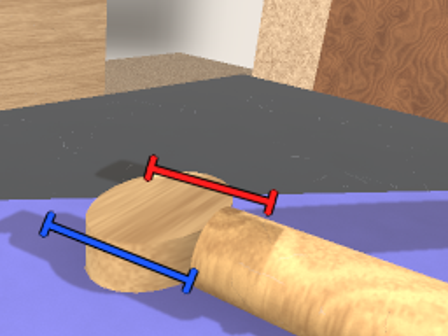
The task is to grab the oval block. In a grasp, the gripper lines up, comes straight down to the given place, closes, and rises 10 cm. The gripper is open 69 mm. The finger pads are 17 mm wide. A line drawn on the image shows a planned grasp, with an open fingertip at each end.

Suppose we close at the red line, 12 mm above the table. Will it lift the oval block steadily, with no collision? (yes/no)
no
